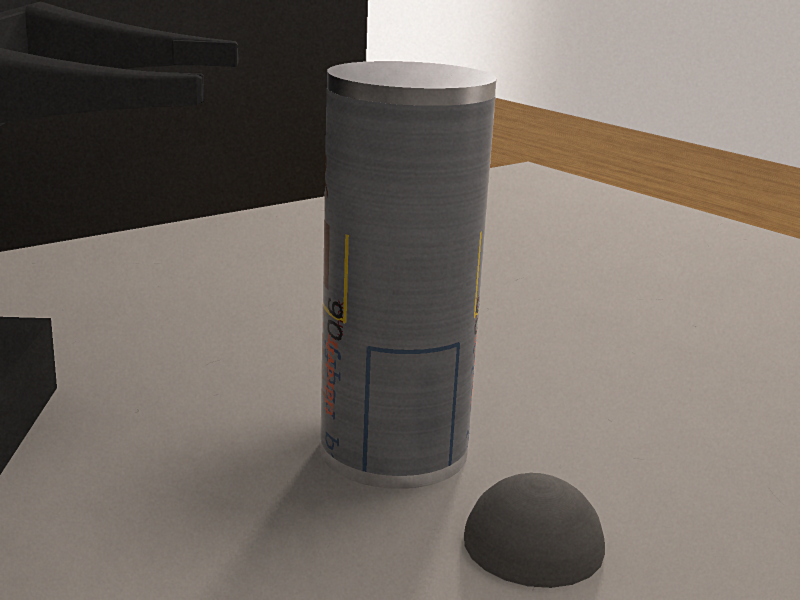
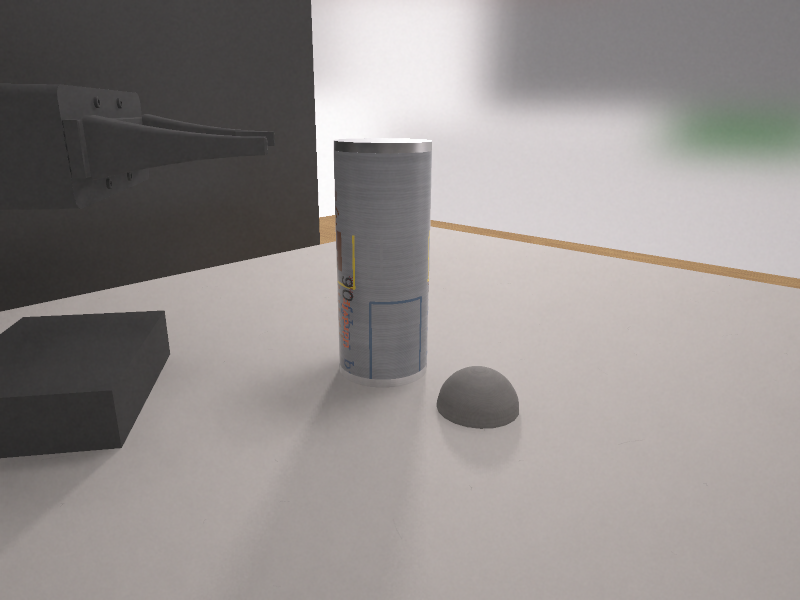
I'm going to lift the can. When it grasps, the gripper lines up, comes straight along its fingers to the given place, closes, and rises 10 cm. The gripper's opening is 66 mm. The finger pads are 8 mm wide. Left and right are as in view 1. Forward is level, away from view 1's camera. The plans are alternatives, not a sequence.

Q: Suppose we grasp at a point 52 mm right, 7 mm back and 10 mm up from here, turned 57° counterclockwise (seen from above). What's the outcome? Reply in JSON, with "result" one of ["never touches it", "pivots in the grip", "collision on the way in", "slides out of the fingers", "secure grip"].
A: {"result": "never touches it"}

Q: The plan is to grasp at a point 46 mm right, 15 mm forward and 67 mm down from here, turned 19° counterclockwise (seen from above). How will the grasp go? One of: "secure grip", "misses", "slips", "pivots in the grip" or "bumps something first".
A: bumps something first

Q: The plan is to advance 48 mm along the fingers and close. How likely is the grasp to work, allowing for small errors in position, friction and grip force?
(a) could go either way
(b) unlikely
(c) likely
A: a

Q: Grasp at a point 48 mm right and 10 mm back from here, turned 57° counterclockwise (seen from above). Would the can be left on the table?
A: Yes

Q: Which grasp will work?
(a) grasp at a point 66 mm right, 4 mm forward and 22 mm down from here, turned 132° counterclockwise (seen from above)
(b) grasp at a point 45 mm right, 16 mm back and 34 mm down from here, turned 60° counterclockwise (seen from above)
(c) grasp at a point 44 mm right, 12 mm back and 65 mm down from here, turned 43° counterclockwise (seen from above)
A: (a)

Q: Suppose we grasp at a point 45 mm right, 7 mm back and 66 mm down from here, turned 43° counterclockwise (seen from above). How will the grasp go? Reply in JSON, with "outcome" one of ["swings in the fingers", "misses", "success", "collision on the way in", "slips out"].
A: {"outcome": "slips out"}
